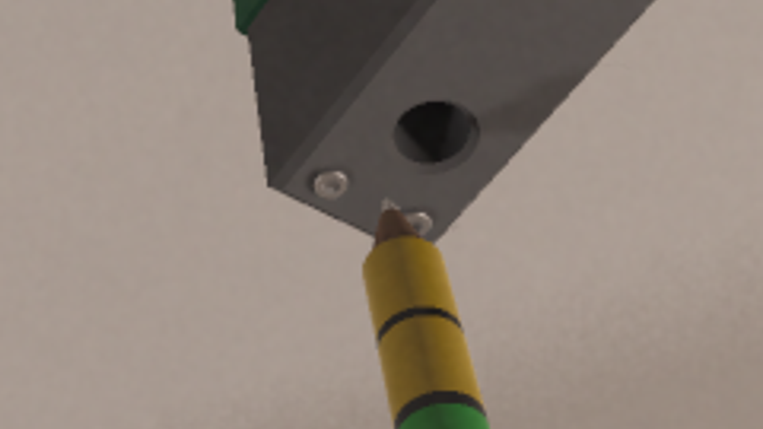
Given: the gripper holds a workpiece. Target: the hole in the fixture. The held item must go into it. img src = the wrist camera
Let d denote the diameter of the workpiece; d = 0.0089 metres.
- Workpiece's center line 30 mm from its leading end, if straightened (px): (432, 393)
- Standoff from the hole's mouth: 0.011 m
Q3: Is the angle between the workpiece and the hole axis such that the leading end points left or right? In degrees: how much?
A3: 0 degrees
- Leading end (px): (387, 201)
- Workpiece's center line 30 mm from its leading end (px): (432, 392)
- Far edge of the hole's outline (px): (440, 166)
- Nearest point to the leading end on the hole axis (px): (449, 193)
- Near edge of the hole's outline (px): (425, 107)
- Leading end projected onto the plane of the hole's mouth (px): (374, 145)
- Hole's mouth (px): (433, 137)
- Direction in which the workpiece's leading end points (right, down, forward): [-0.01, -0.55, 0.83]
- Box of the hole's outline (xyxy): [394, 106, 471, 168]
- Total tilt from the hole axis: 0 degrees
